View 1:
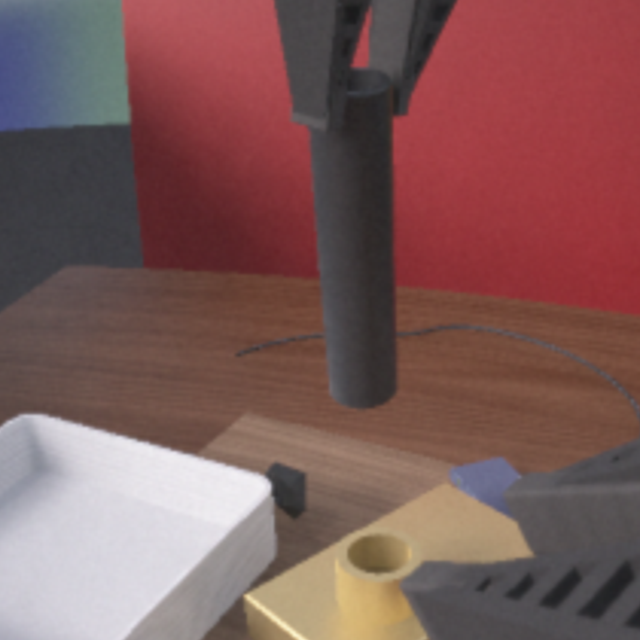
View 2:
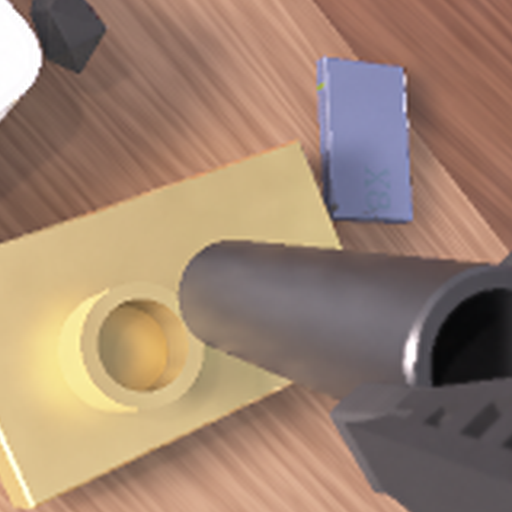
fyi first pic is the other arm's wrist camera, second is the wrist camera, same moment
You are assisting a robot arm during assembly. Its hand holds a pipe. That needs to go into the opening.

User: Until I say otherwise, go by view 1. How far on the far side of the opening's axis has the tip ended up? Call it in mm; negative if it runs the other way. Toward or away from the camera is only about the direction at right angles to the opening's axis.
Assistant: 2.3

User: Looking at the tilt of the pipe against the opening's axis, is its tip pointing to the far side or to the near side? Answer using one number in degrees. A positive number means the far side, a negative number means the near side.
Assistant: 13

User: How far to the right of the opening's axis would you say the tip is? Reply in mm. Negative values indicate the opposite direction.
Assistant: -4.8

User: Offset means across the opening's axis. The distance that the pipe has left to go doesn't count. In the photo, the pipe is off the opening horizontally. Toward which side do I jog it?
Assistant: The right side

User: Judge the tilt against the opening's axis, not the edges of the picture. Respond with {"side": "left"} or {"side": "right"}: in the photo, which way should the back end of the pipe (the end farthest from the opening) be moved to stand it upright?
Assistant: {"side": "right"}
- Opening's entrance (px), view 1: (379, 553)
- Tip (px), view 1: (363, 386)
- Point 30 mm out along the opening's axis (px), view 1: (378, 482)
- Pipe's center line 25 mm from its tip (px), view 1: (360, 322)
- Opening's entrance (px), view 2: (143, 345)
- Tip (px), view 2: (233, 295)
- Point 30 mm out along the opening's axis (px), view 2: (188, 333)
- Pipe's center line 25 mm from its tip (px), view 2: (275, 306)
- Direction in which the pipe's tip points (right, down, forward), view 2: [-0.40, -0.12, 0.91]
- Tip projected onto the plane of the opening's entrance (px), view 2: (128, 329)
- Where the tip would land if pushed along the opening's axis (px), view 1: (365, 549)
